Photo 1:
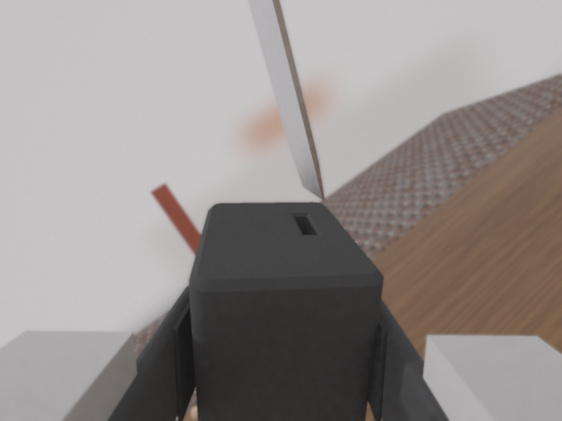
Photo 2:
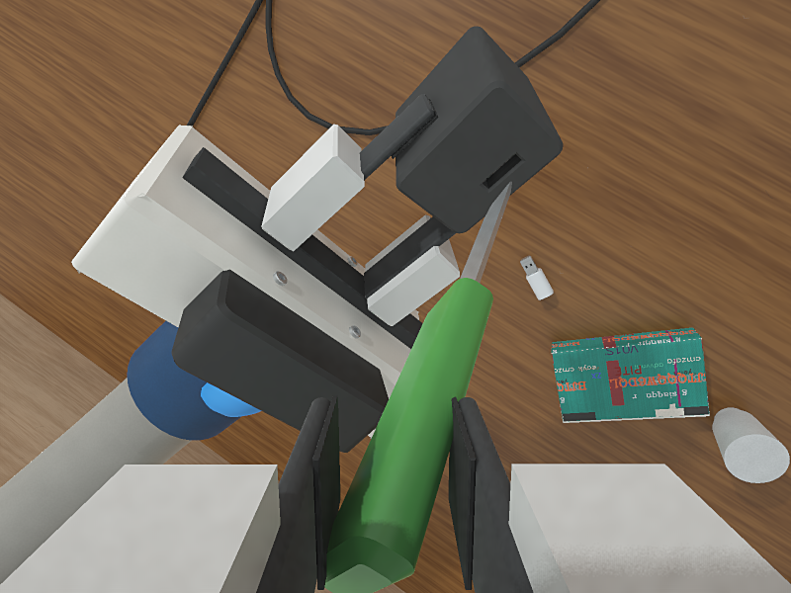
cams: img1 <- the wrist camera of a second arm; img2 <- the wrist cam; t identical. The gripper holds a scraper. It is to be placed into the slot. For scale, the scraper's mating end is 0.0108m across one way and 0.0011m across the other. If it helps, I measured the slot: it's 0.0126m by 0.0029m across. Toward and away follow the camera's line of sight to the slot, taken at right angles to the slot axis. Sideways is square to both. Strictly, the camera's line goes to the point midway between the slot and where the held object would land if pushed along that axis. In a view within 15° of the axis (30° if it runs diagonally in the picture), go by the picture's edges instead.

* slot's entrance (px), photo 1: (305, 222)
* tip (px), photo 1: (313, 192)
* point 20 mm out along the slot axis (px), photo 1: (310, 126)
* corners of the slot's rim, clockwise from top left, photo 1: (294, 213), (306, 213), (318, 233), (304, 233)
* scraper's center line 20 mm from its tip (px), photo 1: (286, 92)
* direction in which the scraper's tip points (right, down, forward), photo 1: [0.28, 0.85, 0.45]
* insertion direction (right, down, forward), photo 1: [-0.02, 0.95, 0.31]
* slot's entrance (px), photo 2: (502, 173)
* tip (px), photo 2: (501, 193)
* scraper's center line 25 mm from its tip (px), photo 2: (485, 236)
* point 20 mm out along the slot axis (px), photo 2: (514, 212)
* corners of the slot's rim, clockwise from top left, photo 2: (482, 184), (515, 155), (522, 161), (488, 190)
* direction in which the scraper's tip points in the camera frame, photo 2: [0.33, -0.58, 0.74]
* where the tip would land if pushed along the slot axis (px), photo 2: (497, 180)
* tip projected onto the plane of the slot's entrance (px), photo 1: (311, 226)
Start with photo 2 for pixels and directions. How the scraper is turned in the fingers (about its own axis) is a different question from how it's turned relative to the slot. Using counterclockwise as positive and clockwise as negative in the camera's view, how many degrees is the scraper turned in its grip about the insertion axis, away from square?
-29°
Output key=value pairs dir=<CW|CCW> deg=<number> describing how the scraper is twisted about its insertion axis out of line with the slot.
dir=CCW deg=13
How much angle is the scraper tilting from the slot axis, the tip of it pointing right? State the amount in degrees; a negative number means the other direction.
15
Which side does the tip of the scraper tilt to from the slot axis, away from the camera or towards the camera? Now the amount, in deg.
13° away
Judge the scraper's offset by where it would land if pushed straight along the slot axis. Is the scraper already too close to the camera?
No
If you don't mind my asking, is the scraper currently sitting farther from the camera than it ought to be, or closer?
farther
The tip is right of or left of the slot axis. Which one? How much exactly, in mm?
2 mm left
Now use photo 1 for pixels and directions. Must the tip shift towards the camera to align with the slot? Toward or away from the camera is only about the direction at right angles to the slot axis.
no
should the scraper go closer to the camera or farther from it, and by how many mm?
farther from the camera, 2 mm
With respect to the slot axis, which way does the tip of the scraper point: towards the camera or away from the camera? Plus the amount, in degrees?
12° away
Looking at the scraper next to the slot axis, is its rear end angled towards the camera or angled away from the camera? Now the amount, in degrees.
12° towards
